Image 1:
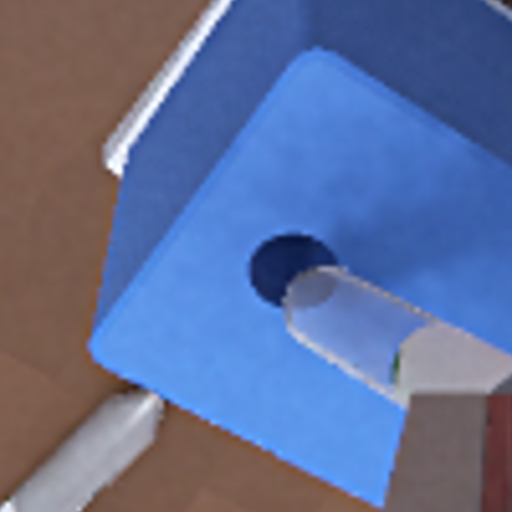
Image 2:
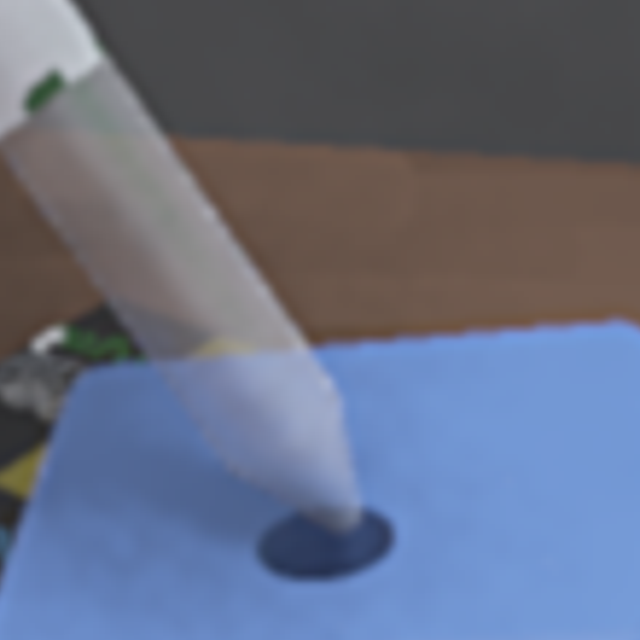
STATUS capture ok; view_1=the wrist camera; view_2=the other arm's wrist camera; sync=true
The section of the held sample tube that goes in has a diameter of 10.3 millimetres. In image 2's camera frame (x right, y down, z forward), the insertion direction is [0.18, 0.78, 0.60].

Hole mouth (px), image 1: (294, 272)
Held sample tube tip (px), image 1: (296, 291)
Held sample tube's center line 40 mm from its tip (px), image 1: (434, 370)
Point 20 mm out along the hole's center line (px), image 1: (291, 364)
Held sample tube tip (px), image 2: (348, 523)
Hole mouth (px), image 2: (326, 542)
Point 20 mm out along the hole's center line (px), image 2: (293, 316)
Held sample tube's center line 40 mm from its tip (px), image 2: (50, 100)
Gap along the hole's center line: 0.8 mm
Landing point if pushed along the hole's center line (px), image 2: (349, 531)
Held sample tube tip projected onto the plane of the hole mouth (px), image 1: (296, 288)
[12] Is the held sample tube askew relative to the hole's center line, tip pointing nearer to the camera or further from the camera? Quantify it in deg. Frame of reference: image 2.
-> Nearer, 14°
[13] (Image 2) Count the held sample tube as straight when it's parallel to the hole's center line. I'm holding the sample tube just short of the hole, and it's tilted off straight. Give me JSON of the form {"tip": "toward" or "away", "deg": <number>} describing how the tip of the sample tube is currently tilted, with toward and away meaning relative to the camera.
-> {"tip": "toward", "deg": 14}
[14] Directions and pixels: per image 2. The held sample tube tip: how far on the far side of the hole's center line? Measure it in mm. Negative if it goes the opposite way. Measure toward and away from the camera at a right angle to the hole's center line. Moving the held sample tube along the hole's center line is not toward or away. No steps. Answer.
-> 1.1
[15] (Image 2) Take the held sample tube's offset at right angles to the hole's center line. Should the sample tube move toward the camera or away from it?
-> toward
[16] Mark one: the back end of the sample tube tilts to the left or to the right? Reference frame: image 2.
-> left
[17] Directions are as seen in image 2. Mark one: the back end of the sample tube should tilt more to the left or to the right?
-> right
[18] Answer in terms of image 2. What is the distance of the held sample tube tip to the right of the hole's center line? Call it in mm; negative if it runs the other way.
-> 2.0
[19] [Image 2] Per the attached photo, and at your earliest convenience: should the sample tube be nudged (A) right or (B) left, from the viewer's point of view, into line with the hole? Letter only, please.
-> B
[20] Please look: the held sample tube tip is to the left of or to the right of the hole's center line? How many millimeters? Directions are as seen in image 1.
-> Right, 0.3 mm
